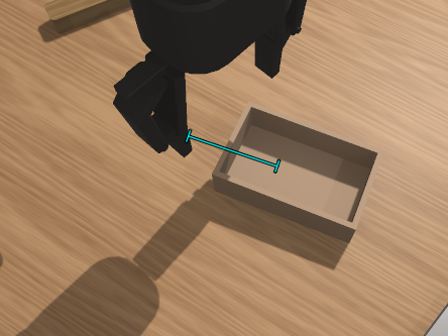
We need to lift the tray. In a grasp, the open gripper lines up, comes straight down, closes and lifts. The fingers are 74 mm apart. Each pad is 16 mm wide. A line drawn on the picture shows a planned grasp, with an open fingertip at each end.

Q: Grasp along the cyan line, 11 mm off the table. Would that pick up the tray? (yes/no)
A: yes
